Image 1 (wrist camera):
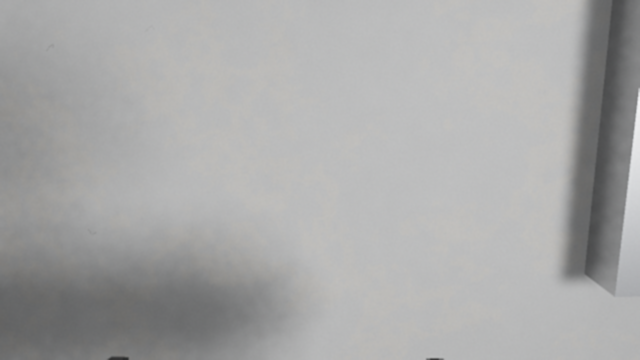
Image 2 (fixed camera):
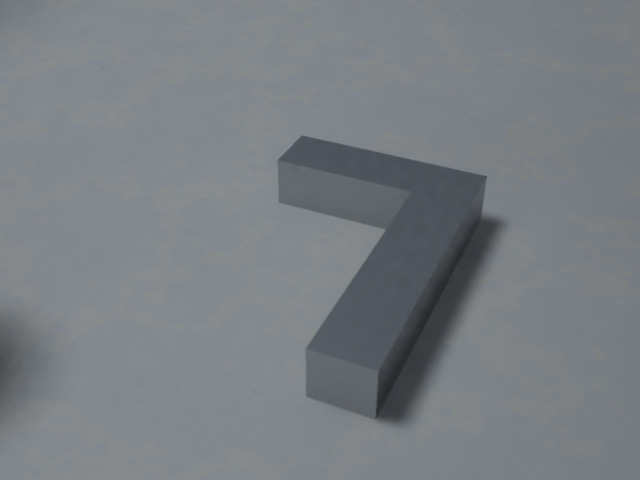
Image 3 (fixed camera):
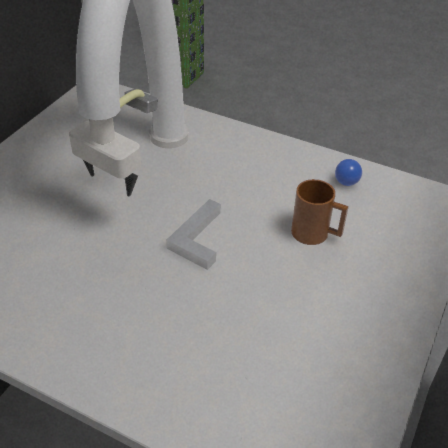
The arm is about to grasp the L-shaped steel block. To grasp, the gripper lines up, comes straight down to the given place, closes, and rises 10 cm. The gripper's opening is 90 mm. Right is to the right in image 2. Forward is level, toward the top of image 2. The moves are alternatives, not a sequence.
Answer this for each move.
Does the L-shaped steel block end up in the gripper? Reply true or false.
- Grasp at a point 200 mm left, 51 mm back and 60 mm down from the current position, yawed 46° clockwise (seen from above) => false
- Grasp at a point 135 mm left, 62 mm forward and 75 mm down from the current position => false
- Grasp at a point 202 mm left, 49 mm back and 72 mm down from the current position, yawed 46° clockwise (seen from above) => false
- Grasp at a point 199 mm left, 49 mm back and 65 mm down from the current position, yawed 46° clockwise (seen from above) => false
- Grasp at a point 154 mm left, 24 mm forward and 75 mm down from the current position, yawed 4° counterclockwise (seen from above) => true
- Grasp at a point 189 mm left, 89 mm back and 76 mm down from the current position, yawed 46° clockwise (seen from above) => false
